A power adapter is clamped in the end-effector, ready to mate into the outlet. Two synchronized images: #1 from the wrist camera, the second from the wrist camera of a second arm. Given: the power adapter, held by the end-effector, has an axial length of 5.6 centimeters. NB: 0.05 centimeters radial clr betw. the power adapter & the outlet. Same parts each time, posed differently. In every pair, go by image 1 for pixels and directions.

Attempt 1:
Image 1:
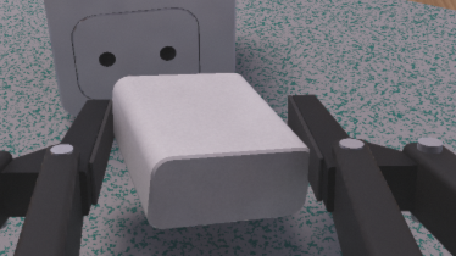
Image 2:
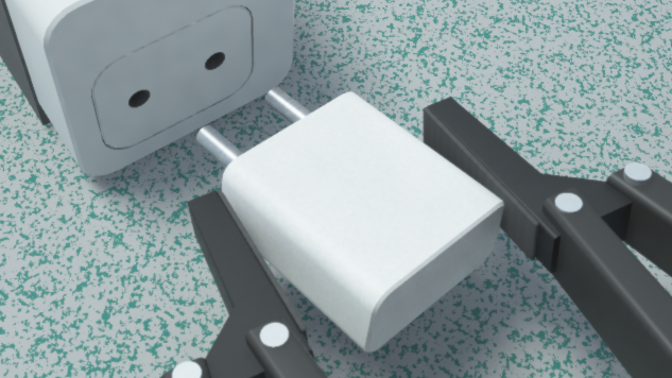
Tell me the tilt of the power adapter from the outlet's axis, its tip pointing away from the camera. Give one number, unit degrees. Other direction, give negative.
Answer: 5

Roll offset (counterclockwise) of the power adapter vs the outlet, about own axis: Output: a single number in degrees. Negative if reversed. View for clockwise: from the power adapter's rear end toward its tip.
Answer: -9

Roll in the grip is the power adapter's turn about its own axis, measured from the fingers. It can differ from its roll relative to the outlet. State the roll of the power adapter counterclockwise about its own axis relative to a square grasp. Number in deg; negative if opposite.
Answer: -8

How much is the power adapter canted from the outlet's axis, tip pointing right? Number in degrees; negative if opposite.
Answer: -10
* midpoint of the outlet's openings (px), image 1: (137, 56)
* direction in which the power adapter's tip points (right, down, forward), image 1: [-0.26, -0.39, 0.88]

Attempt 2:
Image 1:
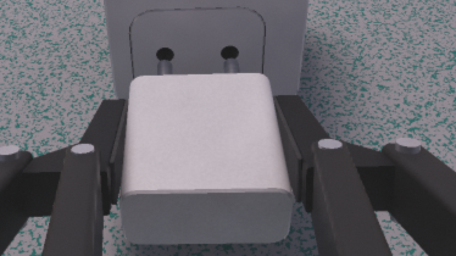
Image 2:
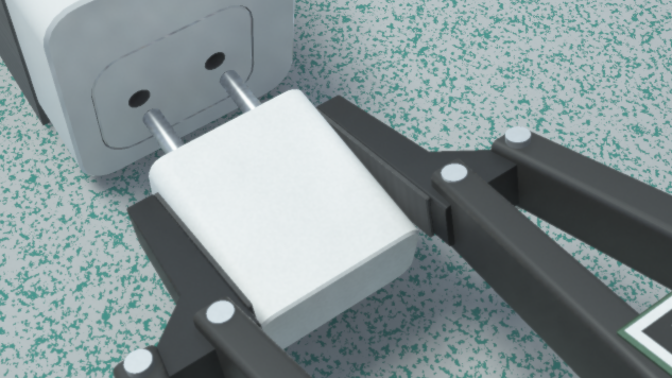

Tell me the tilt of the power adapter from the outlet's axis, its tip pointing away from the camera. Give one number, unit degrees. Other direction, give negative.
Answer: 0

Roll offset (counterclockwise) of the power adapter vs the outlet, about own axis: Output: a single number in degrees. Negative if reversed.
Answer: 0

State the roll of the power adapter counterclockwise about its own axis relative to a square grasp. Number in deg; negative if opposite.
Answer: 0

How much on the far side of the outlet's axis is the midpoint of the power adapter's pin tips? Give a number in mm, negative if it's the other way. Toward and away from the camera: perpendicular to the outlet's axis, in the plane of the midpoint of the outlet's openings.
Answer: 0.0

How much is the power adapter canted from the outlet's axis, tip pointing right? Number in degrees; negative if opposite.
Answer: 0
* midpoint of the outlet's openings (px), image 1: (197, 54)
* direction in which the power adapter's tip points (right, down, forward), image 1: [0.02, -0.59, 0.80]

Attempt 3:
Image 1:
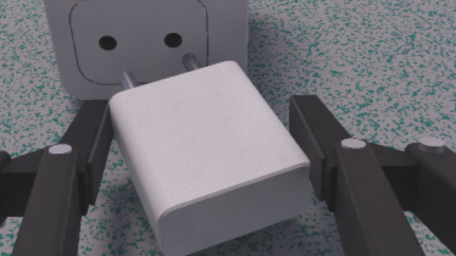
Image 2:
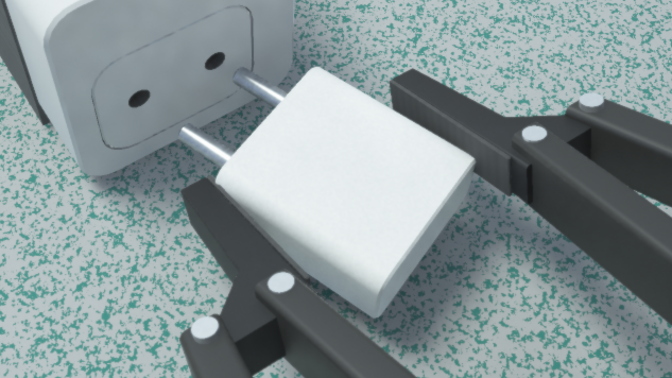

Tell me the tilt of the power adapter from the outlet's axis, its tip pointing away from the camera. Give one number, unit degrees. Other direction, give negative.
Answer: 2

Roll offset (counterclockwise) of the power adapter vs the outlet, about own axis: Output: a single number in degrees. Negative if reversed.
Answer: 1

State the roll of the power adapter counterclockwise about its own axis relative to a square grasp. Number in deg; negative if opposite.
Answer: 3

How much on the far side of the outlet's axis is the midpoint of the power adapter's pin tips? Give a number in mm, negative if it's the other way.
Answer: 4.3

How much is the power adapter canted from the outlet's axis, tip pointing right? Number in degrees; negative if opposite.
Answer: -20
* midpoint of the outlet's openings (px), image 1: (140, 41)
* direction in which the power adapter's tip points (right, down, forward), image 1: [-0.32, -0.56, 0.76]

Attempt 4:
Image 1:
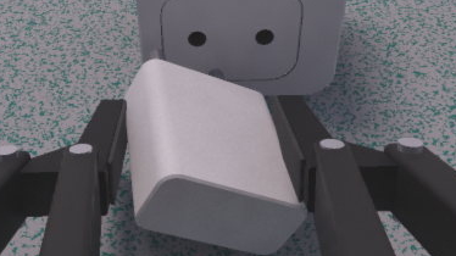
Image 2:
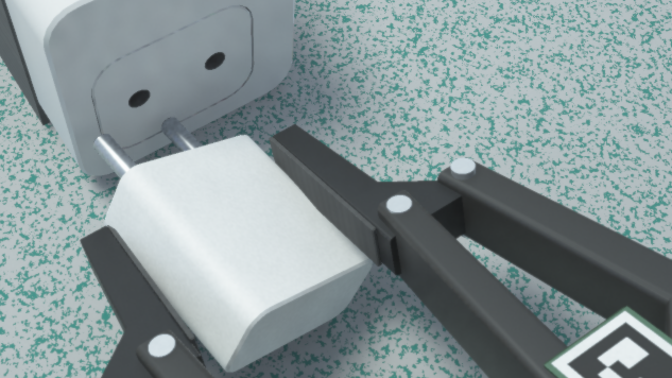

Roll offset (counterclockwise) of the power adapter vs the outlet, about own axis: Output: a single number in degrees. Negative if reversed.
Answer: -29

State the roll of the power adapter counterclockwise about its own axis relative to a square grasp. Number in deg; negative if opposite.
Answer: -29

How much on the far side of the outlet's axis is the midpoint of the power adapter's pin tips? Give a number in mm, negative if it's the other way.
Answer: 6.2

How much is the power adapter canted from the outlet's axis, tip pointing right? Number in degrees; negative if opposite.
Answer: -7
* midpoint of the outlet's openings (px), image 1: (230, 38)
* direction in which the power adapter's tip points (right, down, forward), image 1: [-0.11, -0.59, 0.80]

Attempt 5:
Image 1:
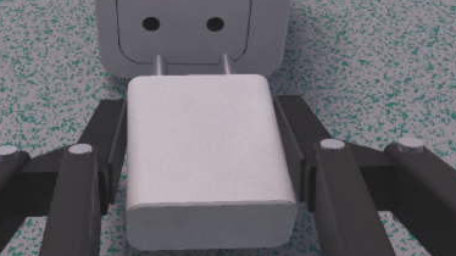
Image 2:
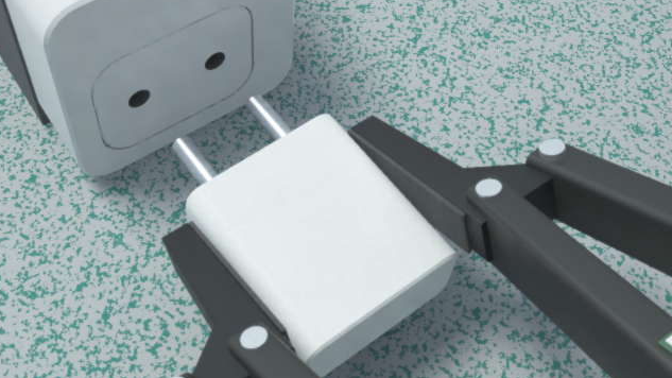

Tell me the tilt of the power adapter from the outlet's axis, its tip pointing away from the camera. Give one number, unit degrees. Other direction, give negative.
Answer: -2

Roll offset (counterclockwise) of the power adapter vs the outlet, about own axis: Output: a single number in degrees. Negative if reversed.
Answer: -1

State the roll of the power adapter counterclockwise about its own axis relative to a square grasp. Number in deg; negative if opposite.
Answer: -3

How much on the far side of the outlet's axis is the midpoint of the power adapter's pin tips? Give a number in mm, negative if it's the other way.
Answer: 3.8

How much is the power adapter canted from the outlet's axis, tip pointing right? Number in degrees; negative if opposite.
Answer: -3
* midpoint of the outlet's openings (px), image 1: (183, 24)
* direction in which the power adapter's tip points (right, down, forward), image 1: [-0.03, -0.66, 0.75]
